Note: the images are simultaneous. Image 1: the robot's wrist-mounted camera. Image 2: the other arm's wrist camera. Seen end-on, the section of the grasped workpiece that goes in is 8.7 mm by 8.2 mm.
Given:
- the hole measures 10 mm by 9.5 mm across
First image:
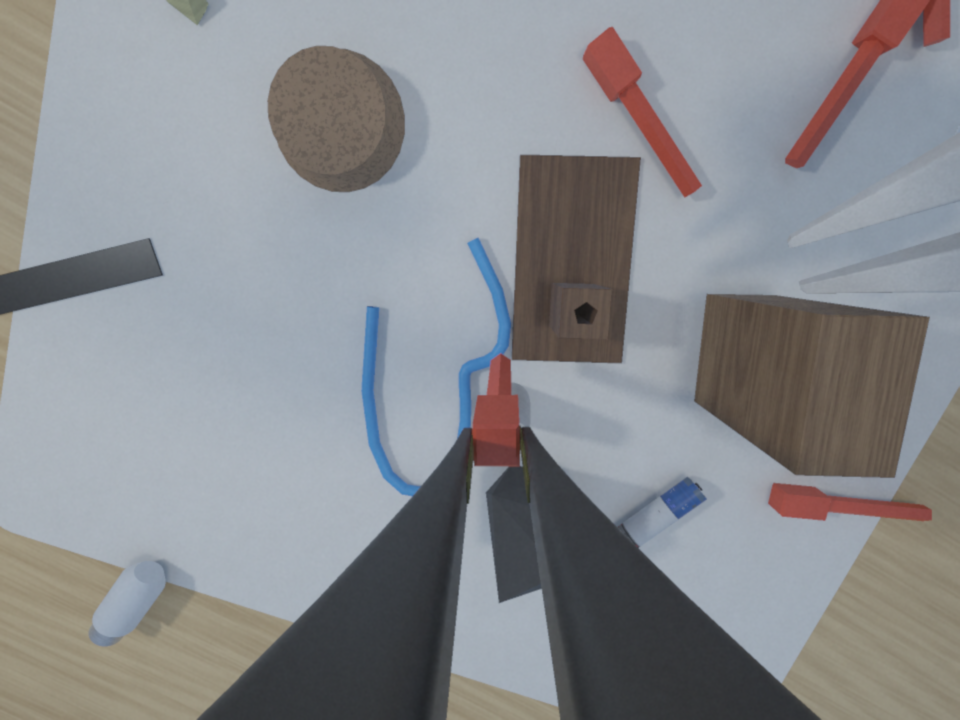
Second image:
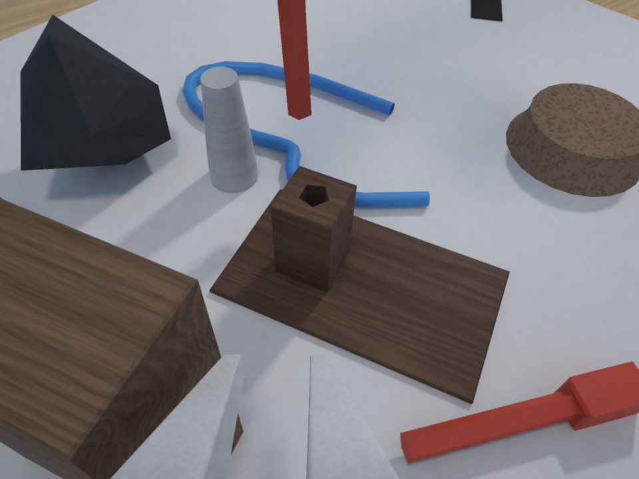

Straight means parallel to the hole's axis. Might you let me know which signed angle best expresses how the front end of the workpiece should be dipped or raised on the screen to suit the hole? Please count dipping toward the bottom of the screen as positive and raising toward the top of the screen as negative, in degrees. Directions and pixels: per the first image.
+4°
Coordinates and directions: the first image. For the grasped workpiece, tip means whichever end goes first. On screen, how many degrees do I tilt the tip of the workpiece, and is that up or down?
4°, down
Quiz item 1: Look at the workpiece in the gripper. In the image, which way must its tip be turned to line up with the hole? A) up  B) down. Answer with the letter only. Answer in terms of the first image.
B
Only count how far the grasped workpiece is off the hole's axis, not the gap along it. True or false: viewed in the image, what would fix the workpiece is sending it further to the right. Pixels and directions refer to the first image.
True
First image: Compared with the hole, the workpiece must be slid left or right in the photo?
Right
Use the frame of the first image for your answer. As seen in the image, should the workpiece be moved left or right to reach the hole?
Right
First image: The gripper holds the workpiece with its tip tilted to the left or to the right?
The tip is tilted to the right.
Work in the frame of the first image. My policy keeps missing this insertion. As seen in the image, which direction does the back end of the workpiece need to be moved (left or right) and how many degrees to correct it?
Right, 2 degrees
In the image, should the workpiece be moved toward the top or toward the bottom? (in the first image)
Top
